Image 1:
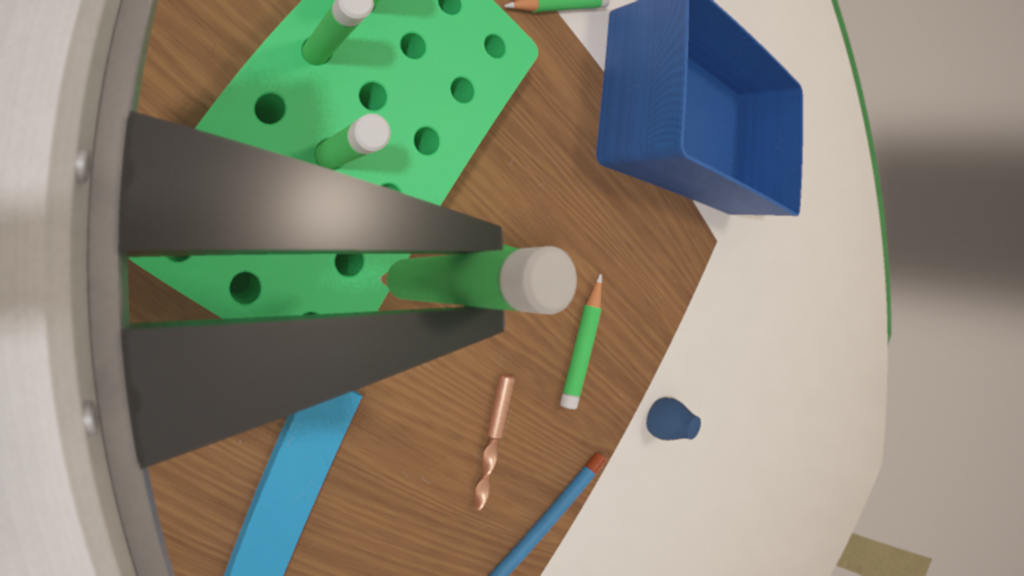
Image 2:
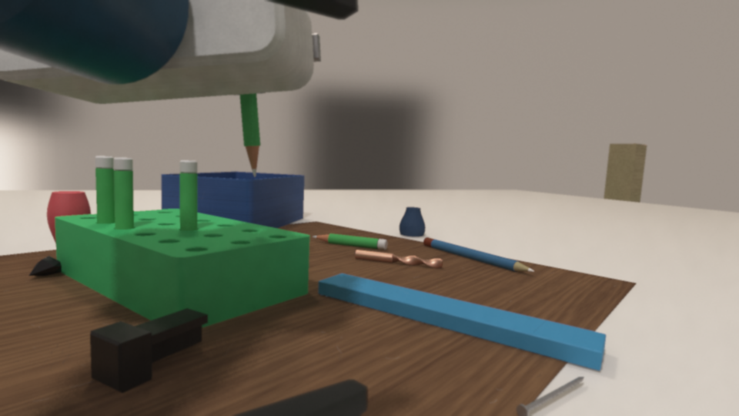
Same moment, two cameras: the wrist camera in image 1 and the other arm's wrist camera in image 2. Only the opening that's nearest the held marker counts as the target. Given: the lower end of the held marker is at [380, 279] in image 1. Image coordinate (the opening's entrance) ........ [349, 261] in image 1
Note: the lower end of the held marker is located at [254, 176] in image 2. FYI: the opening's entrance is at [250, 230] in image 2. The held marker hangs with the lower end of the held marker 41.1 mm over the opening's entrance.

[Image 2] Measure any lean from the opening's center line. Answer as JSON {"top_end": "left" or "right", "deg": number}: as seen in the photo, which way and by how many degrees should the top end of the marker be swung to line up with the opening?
{"top_end": "right", "deg": 5}

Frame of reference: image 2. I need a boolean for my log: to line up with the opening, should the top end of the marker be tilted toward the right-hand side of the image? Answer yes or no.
yes

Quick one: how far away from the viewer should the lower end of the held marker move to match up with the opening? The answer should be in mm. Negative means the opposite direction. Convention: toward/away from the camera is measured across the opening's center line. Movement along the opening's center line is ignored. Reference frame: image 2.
+3

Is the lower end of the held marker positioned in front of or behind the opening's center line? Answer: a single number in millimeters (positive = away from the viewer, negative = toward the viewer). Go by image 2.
-3
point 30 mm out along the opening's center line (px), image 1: [374, 266]
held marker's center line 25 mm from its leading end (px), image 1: [408, 279]
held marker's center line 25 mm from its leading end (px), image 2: [252, 142]
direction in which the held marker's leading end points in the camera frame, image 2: [0.04, 0.99, 0.14]
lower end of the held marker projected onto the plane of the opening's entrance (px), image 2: [254, 231]
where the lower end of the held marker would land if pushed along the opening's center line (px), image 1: [345, 270]
